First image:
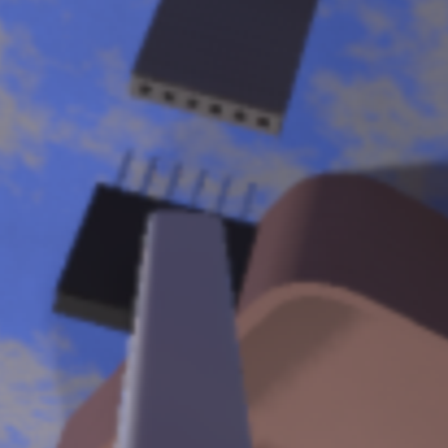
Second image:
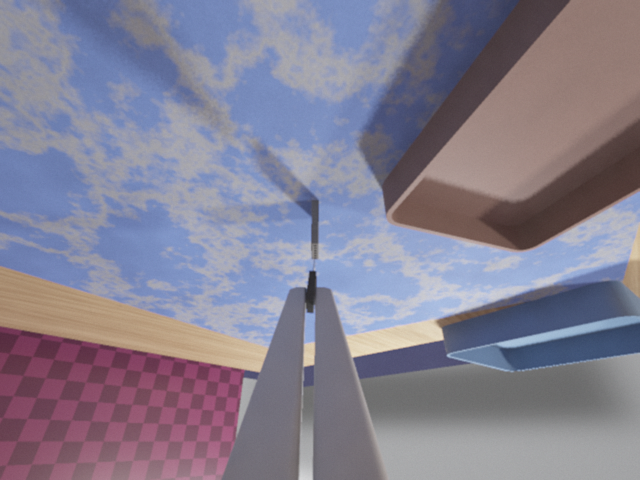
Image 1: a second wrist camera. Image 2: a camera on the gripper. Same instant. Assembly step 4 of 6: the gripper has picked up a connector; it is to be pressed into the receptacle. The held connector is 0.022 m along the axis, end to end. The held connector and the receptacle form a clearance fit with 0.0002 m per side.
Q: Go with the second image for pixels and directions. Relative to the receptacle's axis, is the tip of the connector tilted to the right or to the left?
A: right
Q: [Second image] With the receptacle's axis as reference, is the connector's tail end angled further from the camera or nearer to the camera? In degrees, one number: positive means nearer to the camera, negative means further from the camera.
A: 1
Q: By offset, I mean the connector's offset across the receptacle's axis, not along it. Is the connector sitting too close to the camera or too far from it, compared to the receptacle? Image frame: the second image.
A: Too close
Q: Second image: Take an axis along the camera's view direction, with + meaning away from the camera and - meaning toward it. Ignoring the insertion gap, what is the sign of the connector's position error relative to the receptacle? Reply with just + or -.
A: -
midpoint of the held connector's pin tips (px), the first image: (191, 169)
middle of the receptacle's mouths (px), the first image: (204, 106)
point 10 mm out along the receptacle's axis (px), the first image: (180, 175)
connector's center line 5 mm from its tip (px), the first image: (180, 202)
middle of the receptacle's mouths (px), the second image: (315, 252)
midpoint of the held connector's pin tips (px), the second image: (314, 266)
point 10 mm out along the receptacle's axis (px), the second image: (314, 269)
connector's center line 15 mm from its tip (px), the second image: (311, 293)
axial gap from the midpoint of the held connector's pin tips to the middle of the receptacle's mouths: 8.8 mm
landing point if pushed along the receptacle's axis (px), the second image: (314, 251)
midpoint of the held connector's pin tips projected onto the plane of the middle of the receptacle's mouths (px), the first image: (211, 108)
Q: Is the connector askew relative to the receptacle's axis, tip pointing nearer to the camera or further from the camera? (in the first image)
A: further
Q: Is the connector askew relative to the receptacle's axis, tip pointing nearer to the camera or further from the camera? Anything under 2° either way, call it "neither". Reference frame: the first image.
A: further
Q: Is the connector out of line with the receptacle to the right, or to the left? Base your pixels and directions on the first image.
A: right
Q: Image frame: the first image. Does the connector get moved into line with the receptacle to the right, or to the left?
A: left
